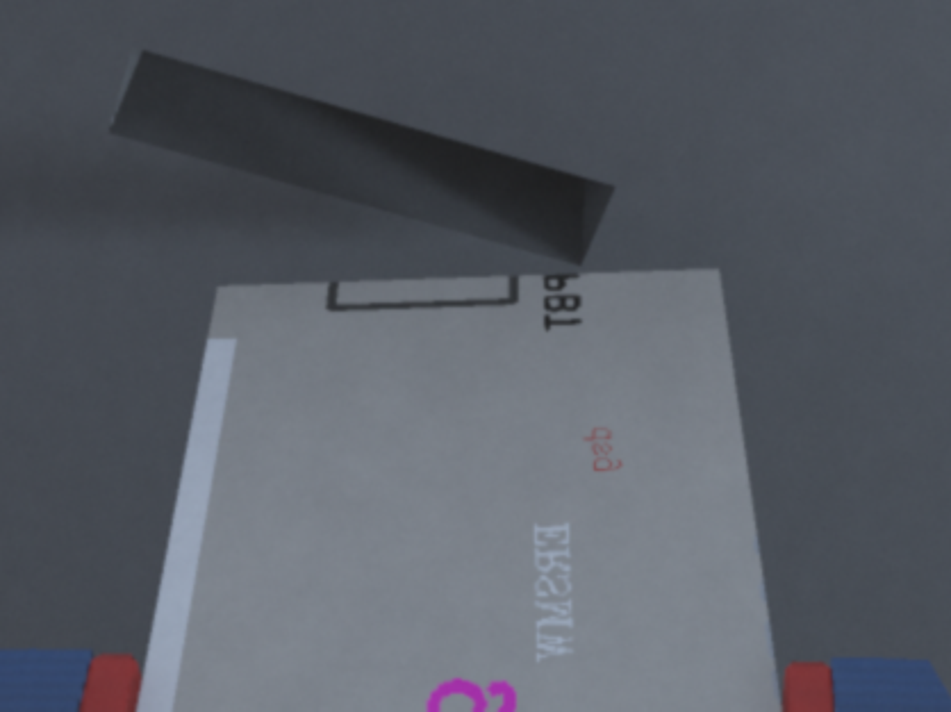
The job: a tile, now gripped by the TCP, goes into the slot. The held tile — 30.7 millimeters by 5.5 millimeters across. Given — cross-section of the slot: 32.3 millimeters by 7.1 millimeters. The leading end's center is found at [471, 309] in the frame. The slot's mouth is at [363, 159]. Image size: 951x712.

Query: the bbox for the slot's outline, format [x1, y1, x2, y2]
[108, 46, 616, 266]
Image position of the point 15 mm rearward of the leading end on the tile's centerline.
[467, 495]
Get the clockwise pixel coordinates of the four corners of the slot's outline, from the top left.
[132, 46], [616, 186], [581, 266], [108, 132]
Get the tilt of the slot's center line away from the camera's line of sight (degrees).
38
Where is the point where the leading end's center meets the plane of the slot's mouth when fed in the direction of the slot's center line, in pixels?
[482, 221]
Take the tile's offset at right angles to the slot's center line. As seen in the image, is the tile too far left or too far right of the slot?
Too far right
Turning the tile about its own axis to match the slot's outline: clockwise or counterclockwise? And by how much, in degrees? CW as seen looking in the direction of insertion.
19° clockwise
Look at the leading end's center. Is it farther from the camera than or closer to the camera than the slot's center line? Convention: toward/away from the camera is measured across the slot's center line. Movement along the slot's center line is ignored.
Farther
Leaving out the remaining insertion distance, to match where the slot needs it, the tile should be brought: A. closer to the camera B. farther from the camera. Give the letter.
A
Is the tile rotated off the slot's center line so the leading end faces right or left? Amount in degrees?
4° left
